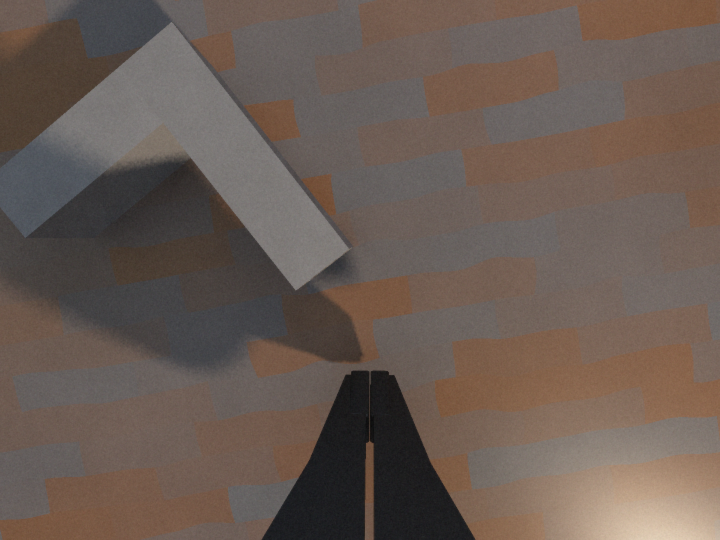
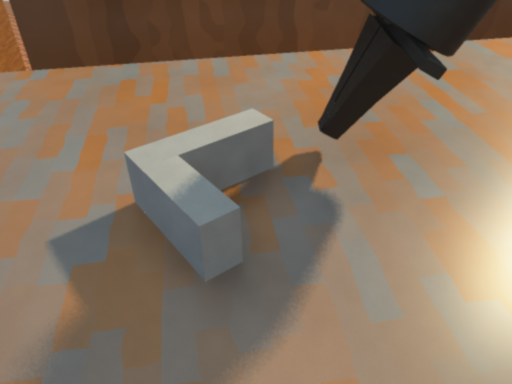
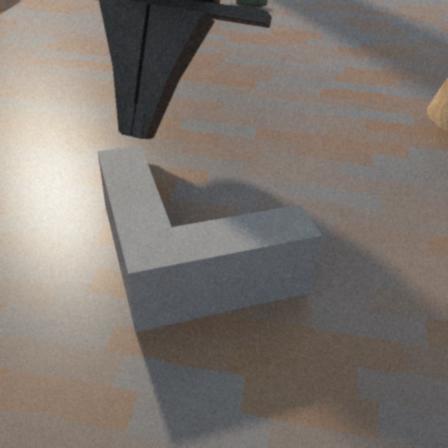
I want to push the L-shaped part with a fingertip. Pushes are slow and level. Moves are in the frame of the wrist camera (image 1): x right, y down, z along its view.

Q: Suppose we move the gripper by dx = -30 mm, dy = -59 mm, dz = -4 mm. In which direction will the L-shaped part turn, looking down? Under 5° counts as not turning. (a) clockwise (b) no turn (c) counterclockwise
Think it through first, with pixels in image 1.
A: The push goes from (369, 384) to (279, 207).
In image 1, it goes mostly up.
The center of mass is at (192, 165).
The push's line passes right of the center of mass.
Pushing up, right of the center of mass, turns it counterclockwise.
Answer: c

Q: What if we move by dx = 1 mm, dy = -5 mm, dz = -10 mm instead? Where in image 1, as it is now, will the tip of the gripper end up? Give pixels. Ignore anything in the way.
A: (373, 374)
